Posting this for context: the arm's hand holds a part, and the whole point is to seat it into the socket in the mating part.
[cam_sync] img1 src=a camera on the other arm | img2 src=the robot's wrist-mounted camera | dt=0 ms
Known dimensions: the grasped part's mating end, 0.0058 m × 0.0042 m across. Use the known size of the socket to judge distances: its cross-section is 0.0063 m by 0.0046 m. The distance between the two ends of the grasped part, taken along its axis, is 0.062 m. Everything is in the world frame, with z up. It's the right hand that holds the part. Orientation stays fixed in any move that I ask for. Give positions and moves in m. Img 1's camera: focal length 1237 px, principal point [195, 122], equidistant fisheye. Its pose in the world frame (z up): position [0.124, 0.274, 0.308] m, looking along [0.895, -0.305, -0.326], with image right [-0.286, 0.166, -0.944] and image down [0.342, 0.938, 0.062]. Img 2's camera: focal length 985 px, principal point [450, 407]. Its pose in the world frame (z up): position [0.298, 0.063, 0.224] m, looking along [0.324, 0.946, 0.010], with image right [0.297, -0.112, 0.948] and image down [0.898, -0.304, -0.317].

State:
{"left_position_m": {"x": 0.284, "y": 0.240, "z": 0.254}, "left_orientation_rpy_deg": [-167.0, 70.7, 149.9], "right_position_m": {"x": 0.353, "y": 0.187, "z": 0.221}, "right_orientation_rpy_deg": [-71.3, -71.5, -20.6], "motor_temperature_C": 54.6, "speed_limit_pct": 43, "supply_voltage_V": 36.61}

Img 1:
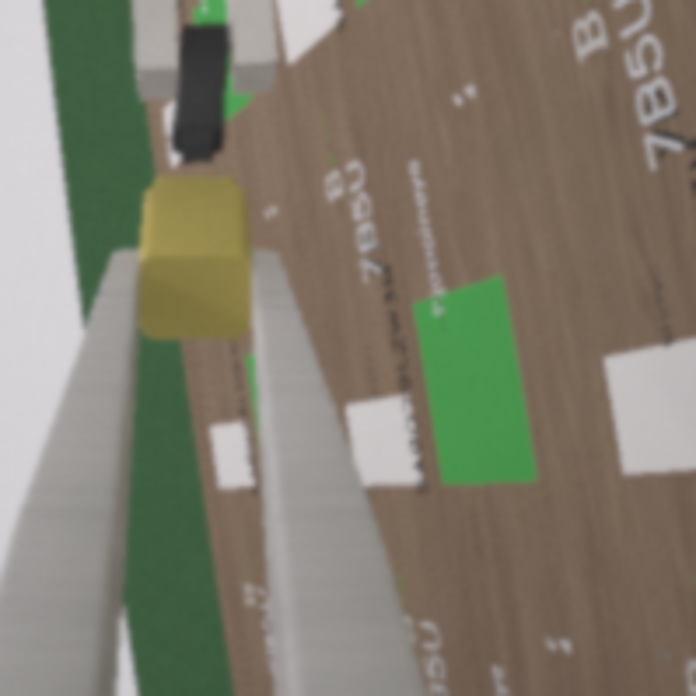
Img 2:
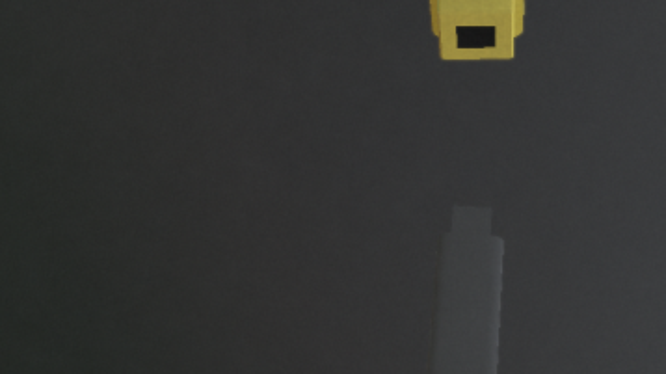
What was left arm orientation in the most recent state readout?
[-167.0, 70.7, 149.9]
